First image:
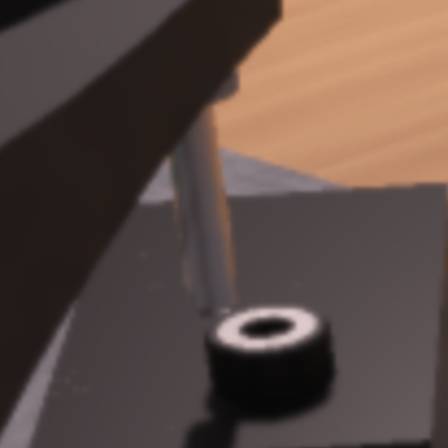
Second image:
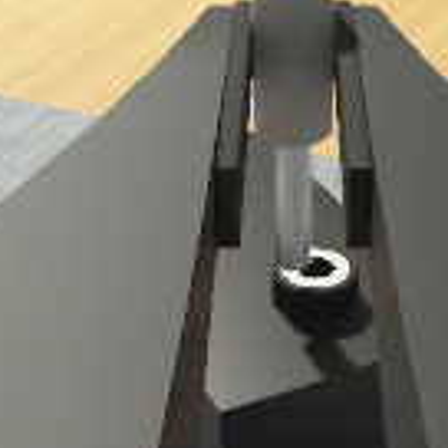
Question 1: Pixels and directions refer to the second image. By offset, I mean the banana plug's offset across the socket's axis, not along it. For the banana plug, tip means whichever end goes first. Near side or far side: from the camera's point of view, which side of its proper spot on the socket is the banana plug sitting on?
Near side
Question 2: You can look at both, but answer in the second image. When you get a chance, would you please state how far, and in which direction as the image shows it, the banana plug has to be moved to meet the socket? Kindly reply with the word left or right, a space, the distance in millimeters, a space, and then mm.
right 2.5 mm
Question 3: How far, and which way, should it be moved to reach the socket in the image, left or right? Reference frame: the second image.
2.5 mm right
